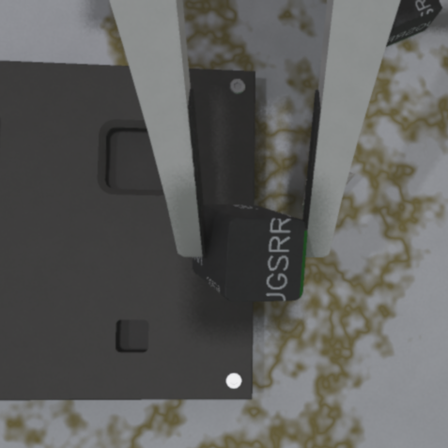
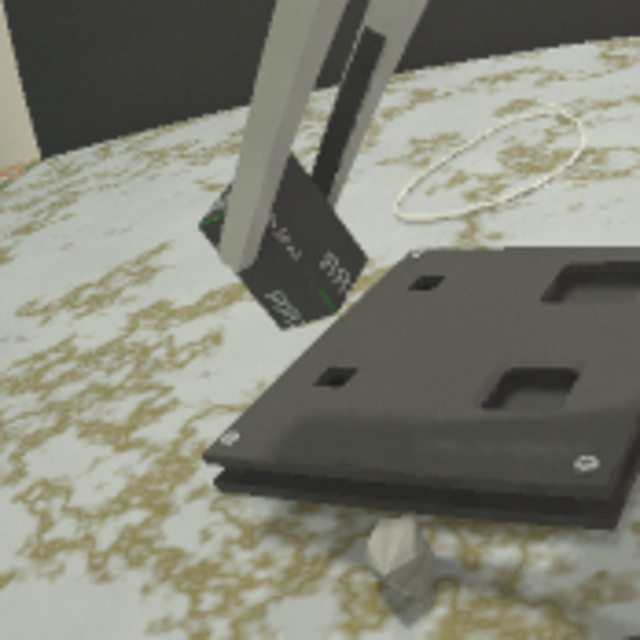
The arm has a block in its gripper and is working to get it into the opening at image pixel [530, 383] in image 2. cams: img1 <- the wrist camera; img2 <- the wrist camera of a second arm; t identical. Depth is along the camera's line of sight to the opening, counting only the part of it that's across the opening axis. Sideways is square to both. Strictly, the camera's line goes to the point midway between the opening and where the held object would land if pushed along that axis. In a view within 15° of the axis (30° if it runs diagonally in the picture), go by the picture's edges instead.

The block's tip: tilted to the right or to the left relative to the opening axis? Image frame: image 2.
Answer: right

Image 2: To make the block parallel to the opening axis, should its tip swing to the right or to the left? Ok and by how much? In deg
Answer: left, 21 degrees

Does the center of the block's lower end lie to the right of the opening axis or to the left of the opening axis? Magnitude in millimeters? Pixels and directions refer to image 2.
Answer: left, 37.3 mm

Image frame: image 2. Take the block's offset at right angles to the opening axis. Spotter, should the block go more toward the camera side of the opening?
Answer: No

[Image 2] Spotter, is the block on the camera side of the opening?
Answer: Yes

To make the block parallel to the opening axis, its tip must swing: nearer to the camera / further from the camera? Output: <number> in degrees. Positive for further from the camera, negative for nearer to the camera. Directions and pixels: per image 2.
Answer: -5

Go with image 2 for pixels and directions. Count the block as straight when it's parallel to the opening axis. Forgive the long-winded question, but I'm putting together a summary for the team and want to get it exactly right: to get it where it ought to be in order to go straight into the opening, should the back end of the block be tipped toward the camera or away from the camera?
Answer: Away
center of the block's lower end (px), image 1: (227, 239)
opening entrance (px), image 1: (136, 157)
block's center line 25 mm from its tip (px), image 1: (263, 258)
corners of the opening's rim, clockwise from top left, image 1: (105, 125), (169, 127), (168, 189), (103, 187)
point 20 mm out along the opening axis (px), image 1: (128, 139)
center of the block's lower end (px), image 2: (325, 293)
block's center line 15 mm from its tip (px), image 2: (280, 236)
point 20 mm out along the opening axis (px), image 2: (514, 302)
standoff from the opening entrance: 35.1 mm
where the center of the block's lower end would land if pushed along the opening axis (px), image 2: (369, 443)
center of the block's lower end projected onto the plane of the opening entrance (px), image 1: (223, 252)

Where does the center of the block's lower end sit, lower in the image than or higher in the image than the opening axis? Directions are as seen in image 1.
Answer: lower

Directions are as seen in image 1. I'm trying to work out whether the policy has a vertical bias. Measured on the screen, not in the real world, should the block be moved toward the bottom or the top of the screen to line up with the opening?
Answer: Top

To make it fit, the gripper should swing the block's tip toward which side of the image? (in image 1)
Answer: Right
